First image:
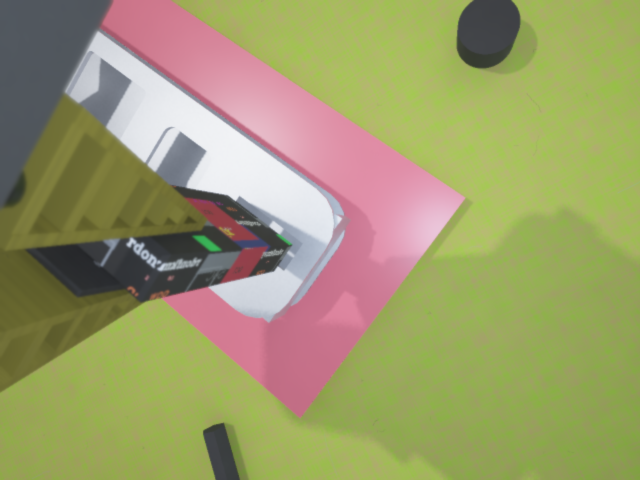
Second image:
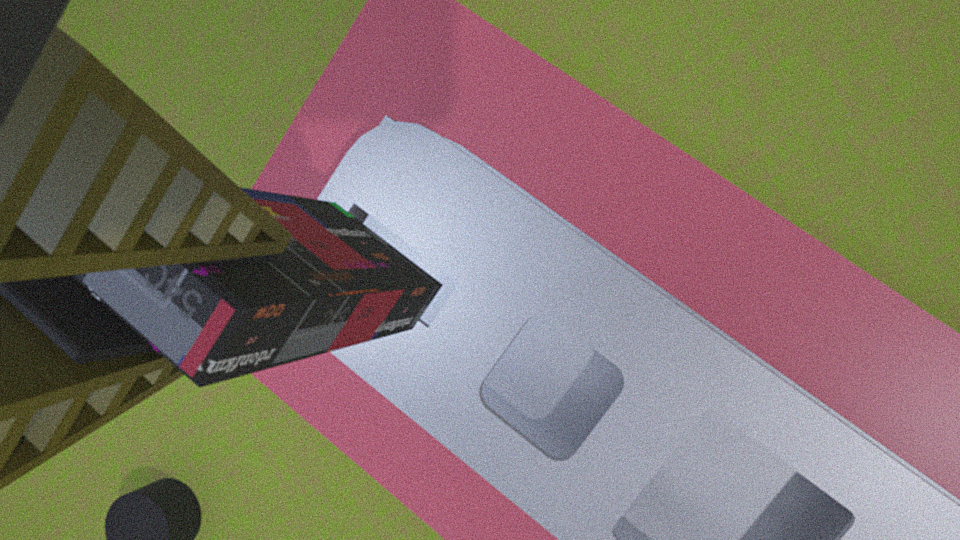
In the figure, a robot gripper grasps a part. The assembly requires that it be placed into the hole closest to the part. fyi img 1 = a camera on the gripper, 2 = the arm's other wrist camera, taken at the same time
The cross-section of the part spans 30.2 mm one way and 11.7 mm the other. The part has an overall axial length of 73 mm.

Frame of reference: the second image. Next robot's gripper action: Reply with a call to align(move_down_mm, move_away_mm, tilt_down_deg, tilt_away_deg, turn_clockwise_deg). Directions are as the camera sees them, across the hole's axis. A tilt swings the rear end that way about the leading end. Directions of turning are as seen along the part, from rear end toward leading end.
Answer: align(0.0, 0.0, 0, 0, 0)
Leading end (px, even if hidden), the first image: (251, 232)
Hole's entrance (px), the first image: (261, 232)
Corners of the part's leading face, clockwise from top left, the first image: (229, 198), (290, 245), (274, 267), (215, 220)
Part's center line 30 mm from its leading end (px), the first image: (209, 232)
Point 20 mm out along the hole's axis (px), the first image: (237, 232)
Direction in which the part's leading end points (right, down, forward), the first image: [0.26, -0.02, 0.96]
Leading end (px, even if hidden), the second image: (375, 265)
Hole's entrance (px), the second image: (390, 264)
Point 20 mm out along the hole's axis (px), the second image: (352, 265)
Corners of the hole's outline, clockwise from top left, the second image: (353, 202), (459, 282), (427, 328), (324, 247)
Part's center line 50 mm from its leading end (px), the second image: (241, 268)
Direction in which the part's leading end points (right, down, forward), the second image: [0.26, -0.02, 0.96]
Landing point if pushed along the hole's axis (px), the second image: (390, 264)
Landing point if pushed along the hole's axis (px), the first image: (261, 232)
